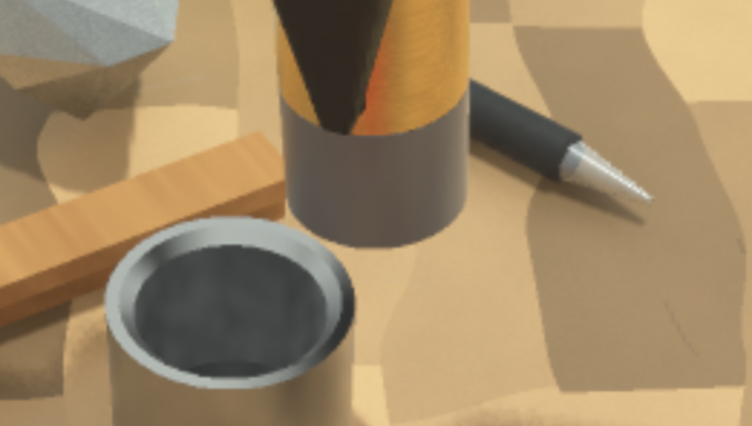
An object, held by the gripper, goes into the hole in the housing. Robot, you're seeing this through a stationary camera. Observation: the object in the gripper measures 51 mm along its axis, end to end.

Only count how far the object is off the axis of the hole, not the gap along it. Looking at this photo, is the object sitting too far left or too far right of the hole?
It's sitting too far right.

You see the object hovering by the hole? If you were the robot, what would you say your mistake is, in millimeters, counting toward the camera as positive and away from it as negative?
-10.2 mm

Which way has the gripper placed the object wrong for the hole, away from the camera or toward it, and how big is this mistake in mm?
Away from the camera, 10.2 mm.

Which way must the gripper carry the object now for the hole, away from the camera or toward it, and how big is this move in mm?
Toward the camera, 10.2 mm.

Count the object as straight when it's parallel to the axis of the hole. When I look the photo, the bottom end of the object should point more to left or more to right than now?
left

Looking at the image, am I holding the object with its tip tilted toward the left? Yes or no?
No
